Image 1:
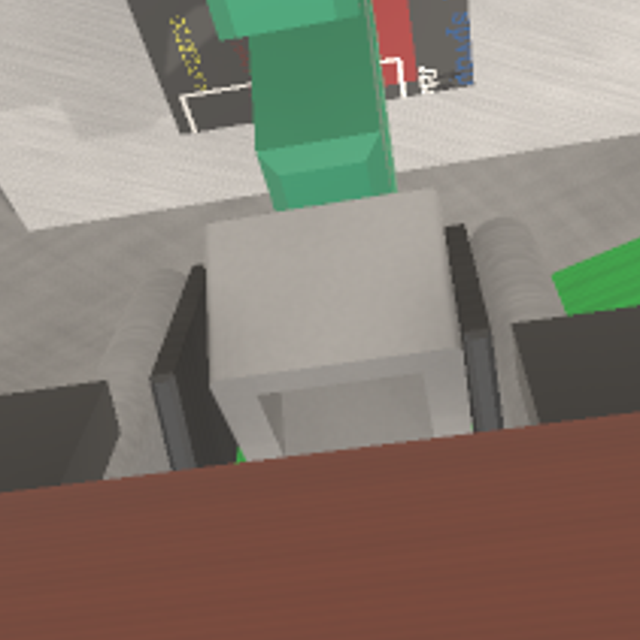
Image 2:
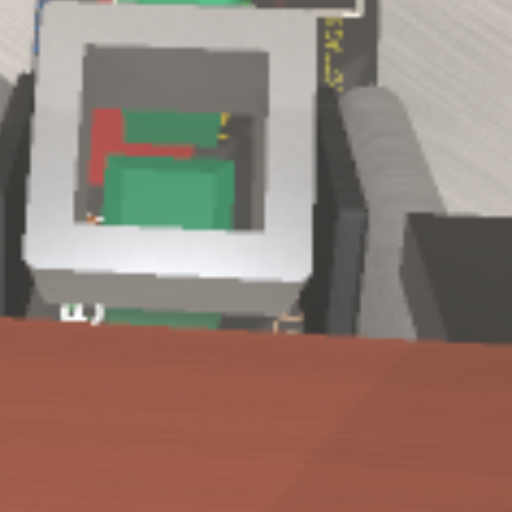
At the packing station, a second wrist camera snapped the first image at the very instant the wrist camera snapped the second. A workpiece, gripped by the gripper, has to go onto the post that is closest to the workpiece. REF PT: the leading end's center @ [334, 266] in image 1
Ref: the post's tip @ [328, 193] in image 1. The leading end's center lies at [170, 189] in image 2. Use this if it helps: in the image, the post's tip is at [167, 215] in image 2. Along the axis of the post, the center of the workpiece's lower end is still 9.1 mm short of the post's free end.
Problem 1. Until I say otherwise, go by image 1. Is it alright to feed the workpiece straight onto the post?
Yes. It's lined up and straight, so push it straight on.
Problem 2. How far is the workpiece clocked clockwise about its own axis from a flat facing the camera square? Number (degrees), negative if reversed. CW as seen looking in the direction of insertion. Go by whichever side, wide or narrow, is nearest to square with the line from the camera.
-5
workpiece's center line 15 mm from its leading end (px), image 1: [347, 395]
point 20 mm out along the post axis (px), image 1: [344, 357]
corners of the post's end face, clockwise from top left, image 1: [279, 175], [365, 161], [375, 211], [294, 224]
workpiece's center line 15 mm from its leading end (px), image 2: [172, 145]
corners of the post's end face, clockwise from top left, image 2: [124, 168], [215, 173], [211, 262], [119, 257]
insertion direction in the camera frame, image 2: [0.06, 0.26, 0.96]
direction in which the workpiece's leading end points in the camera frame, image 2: [0.07, 0.26, 0.96]
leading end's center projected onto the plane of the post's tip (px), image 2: [168, 212]
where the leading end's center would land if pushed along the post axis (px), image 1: [327, 195]
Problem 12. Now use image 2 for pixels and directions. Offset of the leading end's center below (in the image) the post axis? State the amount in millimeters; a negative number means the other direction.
0
